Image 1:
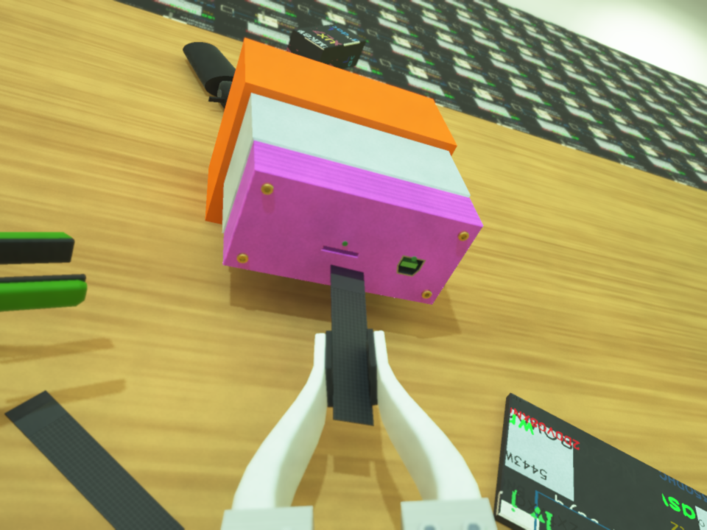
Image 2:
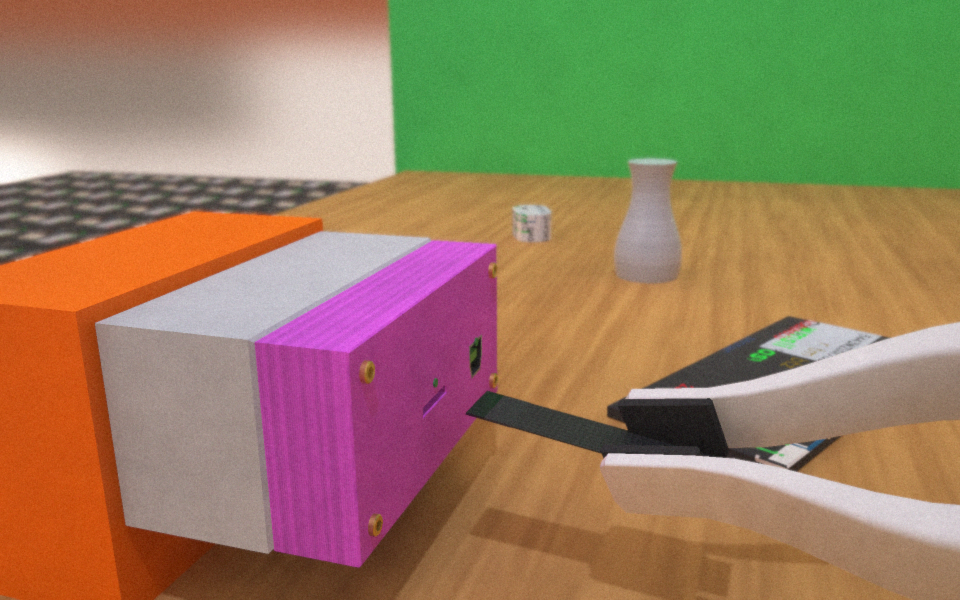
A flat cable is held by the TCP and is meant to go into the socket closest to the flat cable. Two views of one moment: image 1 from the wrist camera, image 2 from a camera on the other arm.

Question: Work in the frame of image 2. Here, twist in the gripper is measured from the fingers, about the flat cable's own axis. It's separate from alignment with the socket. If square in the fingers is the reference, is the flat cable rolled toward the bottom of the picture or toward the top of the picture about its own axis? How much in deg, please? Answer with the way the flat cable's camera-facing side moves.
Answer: up, 23.2°
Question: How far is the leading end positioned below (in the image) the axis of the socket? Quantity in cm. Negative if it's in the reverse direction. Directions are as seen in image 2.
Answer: -0.06
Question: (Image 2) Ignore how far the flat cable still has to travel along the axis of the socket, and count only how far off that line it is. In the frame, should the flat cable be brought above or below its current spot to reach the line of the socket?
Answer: Below
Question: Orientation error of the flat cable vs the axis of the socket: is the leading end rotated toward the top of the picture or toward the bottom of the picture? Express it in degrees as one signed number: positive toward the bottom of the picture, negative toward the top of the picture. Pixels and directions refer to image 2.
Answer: -8.4
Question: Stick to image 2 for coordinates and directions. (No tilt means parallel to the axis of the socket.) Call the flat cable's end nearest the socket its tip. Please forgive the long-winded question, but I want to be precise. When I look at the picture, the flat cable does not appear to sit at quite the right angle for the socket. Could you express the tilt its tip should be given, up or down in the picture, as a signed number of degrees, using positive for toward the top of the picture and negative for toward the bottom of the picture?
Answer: -8.4°
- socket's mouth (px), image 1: (340, 251)
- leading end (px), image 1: (347, 268)
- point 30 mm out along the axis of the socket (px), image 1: (352, 313)
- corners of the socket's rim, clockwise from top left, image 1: (323, 246), (359, 253), (357, 257), (322, 249)
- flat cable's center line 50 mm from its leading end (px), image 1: (352, 400)
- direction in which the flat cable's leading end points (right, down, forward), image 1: [-0.04, -0.74, 0.67]
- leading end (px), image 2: (476, 402)
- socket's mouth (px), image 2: (435, 400)
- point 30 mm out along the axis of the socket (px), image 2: (573, 417)
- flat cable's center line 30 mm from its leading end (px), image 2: (615, 441)
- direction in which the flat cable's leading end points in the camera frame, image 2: [-0.92, -0.22, 0.31]
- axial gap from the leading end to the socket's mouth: 0.90 cm
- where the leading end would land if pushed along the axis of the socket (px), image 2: (436, 397)
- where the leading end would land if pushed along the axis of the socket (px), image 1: (343, 251)
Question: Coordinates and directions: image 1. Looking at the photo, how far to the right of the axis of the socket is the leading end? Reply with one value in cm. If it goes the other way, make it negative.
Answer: 0.10
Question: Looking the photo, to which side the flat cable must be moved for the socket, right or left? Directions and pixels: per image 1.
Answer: Left
